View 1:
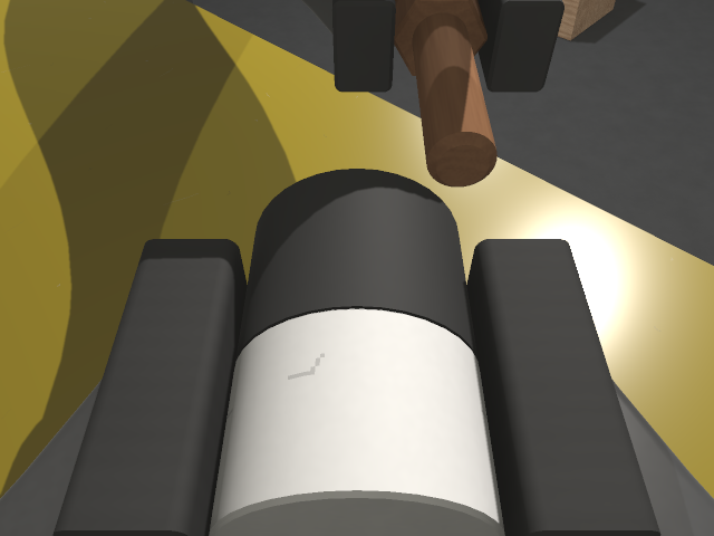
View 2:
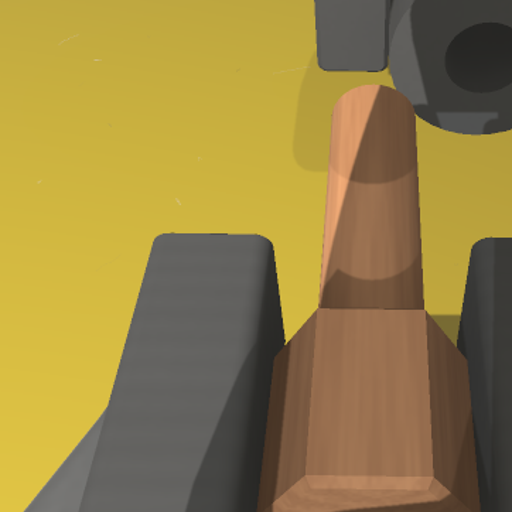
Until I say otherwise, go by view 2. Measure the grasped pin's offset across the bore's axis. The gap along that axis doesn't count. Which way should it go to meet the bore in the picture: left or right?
Right

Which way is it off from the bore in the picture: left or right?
Left

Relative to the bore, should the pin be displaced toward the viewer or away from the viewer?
Away from the viewer
